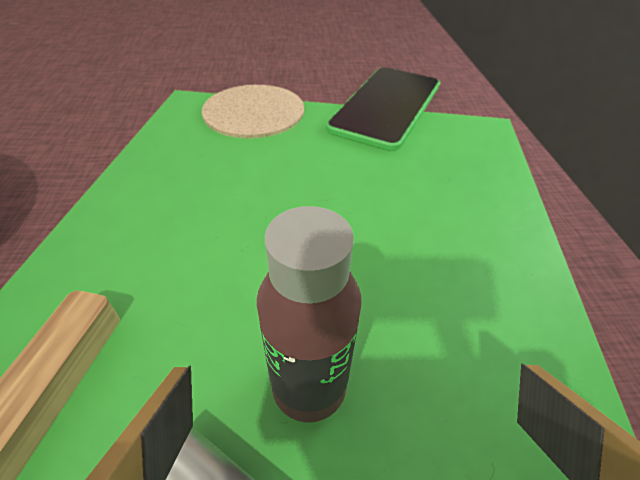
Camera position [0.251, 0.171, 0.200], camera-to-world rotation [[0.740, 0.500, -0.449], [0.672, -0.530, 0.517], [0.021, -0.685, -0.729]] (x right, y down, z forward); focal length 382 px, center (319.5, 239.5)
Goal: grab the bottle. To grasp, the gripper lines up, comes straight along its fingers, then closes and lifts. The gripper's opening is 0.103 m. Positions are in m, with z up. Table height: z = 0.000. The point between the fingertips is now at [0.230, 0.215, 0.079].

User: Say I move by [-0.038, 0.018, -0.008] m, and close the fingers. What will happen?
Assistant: It's held firmly, and lifts cleanly.

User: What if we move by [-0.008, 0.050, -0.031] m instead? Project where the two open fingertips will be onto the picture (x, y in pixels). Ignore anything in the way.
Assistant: [292, 327] and [519, 327]

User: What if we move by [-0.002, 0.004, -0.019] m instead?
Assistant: [212, 404] and [498, 401]

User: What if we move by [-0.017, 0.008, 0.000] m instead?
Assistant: [182, 346] and [481, 344]
